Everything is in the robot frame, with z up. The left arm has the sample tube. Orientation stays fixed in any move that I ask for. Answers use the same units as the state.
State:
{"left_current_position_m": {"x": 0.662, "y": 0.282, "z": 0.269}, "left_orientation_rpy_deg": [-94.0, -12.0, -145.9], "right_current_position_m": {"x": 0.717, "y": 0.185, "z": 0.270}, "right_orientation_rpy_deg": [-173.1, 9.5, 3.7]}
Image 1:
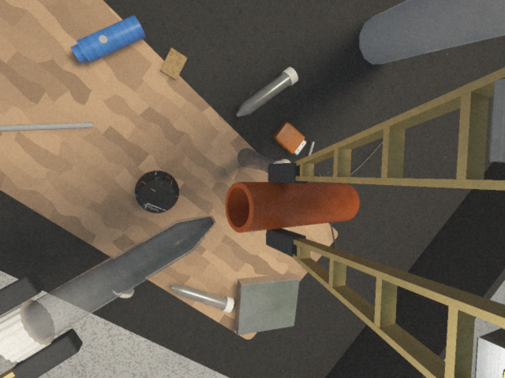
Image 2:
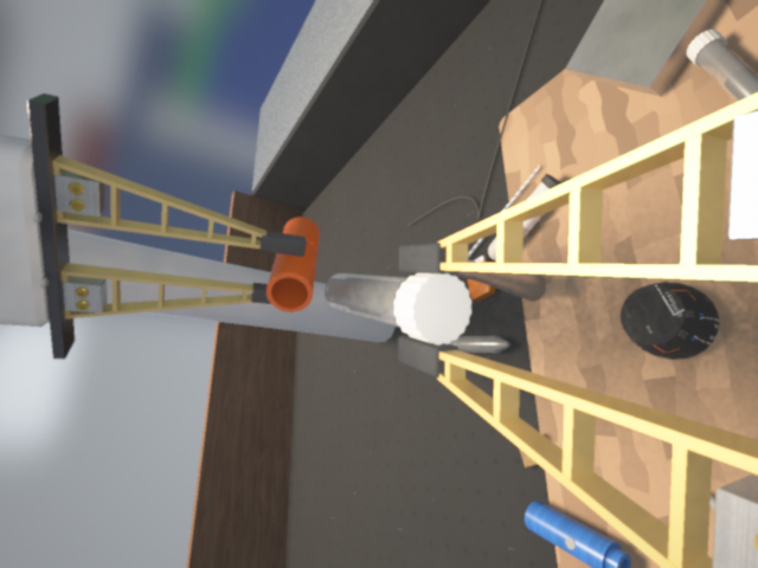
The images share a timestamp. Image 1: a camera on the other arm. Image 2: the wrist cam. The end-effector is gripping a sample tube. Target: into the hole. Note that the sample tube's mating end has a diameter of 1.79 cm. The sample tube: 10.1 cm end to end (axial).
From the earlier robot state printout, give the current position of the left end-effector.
{"x": 0.662, "y": 0.282, "z": 0.269}
